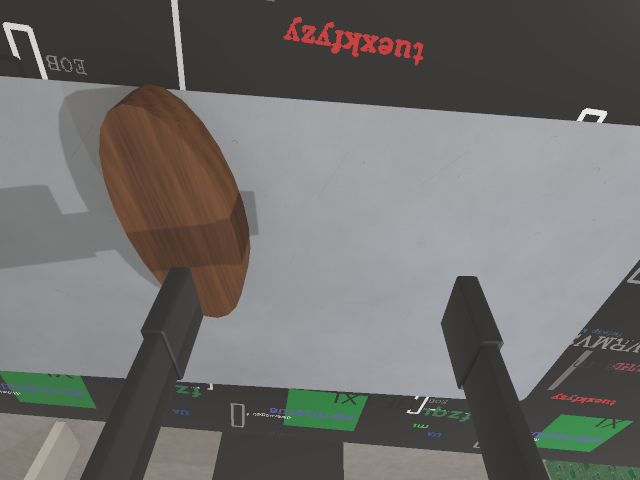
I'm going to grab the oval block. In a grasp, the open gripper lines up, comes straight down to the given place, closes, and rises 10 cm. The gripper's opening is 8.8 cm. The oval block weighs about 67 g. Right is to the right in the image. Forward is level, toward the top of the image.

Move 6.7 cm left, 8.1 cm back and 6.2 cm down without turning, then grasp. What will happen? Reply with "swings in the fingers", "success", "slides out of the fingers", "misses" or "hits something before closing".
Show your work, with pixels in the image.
Open fingertips: (145, 305) and (287, 310)
Their height above the table: 0.8 cm
Way in: clear.
The fingers overlap it by 1.5 cm from their tips.
They meet a corner or a slope.
That's too steep for friction to hold.
Answer: slides out of the fingers

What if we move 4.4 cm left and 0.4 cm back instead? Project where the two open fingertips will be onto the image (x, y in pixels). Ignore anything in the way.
(78, 297) and (321, 305)

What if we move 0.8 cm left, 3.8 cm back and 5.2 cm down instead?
(225, 268) and (394, 273)
